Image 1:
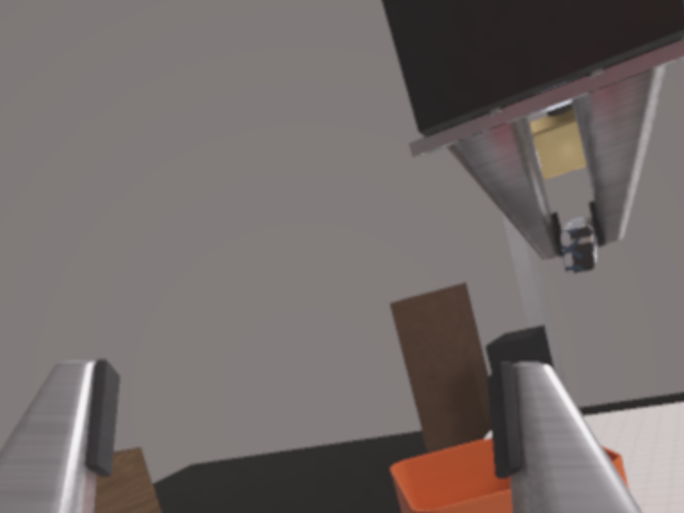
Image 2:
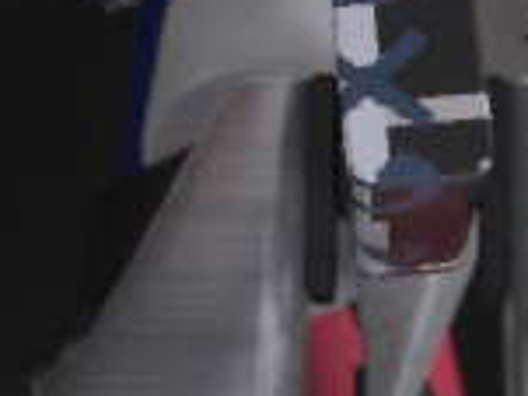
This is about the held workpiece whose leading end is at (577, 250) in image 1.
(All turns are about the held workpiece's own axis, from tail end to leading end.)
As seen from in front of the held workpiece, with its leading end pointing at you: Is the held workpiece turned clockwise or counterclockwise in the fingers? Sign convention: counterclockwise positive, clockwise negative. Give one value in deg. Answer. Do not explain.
-6
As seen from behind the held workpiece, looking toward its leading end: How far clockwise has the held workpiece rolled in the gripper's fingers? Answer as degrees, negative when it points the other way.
-6
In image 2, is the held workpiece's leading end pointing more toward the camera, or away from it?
Away
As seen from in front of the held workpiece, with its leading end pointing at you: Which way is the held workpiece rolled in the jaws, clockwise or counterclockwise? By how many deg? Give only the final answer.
Clockwise, 6°
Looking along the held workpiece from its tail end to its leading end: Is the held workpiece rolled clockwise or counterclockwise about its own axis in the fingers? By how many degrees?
Counterclockwise, 6°
